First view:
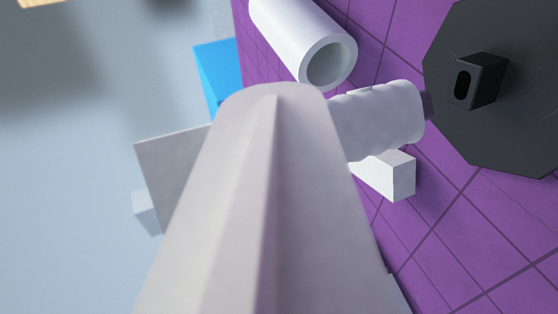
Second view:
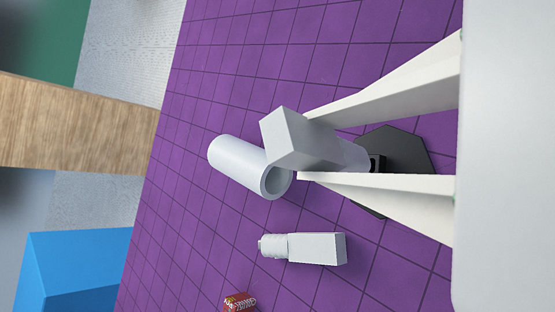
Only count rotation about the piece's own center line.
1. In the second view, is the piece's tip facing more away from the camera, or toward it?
away
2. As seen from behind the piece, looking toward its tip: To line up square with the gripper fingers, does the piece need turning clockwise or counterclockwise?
clockwise
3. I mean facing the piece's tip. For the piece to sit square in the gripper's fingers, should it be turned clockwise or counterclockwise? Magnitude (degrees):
counterclockwise, 26 deg
